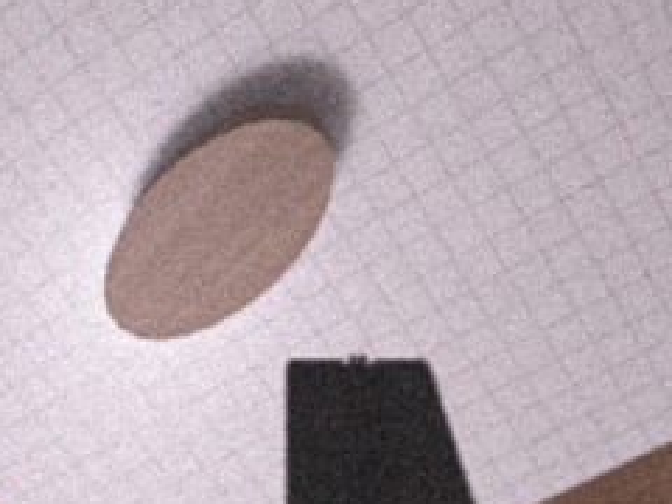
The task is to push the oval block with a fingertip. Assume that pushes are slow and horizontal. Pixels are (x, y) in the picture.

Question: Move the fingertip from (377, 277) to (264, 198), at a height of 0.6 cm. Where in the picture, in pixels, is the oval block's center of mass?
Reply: (218, 221)

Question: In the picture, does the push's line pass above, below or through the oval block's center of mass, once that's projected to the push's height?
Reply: Above it

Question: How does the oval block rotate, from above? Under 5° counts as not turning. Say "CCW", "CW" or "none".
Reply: CCW
